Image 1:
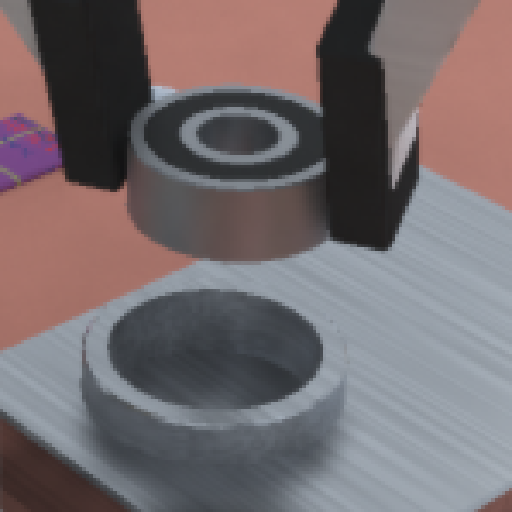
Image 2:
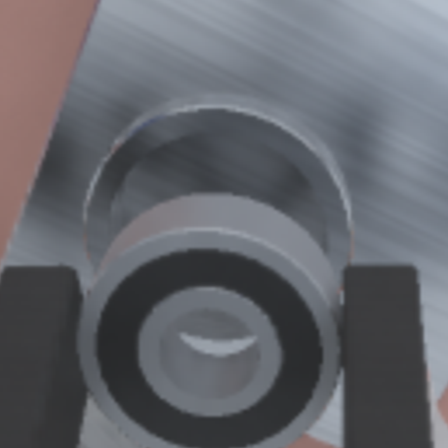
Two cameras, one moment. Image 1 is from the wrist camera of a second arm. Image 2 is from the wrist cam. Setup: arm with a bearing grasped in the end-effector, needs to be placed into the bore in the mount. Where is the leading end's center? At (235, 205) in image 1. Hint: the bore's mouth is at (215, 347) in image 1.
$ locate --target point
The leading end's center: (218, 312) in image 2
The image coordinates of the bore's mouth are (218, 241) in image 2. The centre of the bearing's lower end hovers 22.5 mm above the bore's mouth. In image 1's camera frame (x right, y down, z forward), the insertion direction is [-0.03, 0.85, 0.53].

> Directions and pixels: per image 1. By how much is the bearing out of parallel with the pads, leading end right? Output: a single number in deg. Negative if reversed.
0
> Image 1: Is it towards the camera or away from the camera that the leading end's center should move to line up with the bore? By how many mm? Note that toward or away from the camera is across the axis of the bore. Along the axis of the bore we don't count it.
Away, 0.4 mm
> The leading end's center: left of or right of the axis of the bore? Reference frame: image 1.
Right
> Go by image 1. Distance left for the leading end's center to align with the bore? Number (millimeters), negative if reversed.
1.9
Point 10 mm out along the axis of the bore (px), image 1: (217, 284)
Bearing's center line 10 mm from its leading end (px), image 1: (238, 137)
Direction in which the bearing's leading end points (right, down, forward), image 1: [-0.03, 0.85, 0.53]
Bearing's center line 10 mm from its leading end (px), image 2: (209, 353)
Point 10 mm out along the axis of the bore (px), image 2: (211, 271)
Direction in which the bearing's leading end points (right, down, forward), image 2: [0.00, -0.49, 0.87]
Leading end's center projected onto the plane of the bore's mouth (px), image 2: (232, 240)
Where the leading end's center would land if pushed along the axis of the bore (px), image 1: (229, 349)
